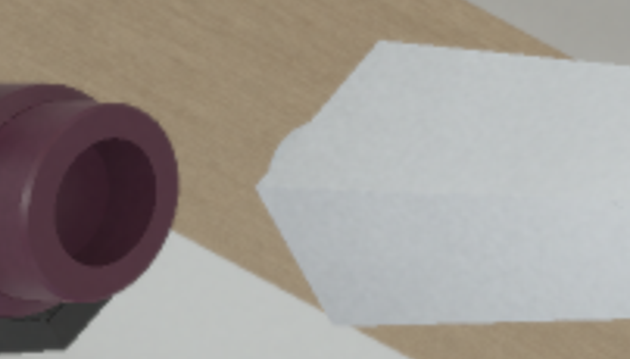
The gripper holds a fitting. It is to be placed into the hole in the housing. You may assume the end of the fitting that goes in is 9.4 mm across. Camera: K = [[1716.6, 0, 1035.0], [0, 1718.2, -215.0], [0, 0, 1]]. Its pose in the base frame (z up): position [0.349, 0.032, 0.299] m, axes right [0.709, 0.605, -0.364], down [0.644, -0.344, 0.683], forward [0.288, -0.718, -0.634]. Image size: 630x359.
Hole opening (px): [107, 201]
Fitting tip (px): [304, 178]
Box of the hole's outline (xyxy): [54, 138, 156, 266]
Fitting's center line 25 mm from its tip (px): [559, 188]
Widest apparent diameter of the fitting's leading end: 108 px
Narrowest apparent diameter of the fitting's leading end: 71 px
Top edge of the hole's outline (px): [118, 138]
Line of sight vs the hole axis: 45°
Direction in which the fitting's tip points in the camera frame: [-0.95, 0.04, 0.30]
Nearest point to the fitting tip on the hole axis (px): [259, 208]
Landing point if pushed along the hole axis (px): [155, 172]
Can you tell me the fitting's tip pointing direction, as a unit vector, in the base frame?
[-0.57, -0.80, 0.18]
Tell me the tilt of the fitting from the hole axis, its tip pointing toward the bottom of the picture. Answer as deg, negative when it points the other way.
0
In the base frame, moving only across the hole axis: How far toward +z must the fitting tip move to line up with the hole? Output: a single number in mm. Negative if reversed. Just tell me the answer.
5
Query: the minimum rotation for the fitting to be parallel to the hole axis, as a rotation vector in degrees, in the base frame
[0, 0, 0]
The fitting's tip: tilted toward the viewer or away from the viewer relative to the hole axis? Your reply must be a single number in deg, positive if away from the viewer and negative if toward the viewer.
0
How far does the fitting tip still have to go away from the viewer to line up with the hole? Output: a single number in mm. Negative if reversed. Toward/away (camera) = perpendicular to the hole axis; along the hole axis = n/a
-5
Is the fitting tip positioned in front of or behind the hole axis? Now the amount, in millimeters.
Behind, 5 mm
